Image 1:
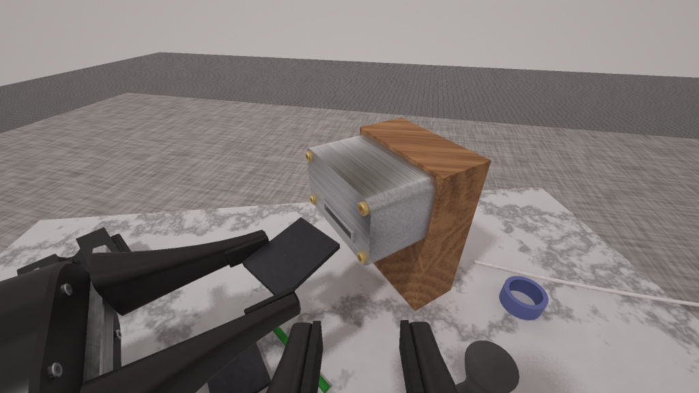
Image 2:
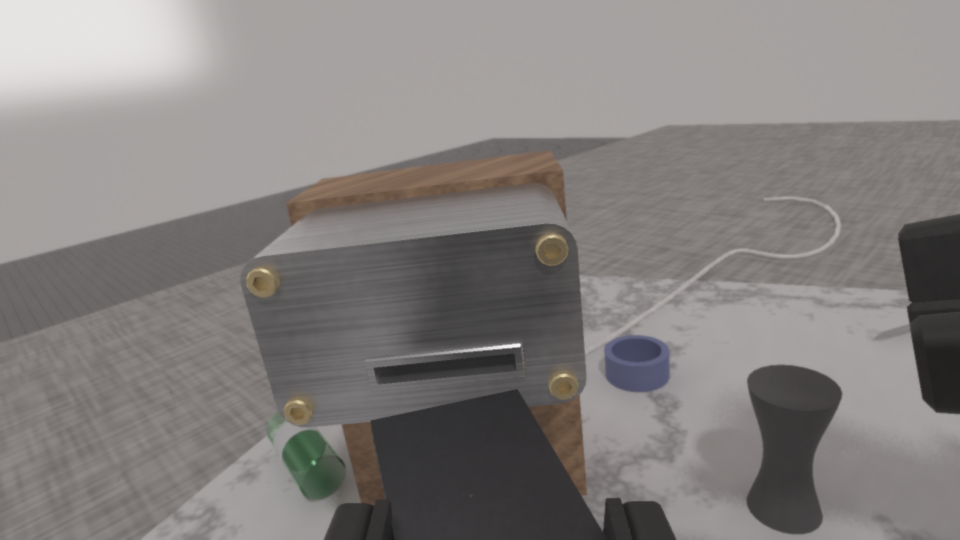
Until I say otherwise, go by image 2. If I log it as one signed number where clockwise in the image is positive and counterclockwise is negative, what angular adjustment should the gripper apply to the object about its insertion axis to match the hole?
-6°
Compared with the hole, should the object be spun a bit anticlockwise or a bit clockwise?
anticlockwise
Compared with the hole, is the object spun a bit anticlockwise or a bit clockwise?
clockwise
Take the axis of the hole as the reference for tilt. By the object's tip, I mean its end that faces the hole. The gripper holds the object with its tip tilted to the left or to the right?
The tip is tilted to the left.
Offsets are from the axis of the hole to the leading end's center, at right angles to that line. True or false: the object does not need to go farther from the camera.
True
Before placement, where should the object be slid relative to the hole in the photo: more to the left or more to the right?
It should be slid more to the left.
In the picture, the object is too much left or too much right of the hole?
Too much right
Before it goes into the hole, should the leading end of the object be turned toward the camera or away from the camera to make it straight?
away
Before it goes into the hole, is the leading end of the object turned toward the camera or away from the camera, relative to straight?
toward
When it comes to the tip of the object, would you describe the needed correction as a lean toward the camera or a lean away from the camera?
Away
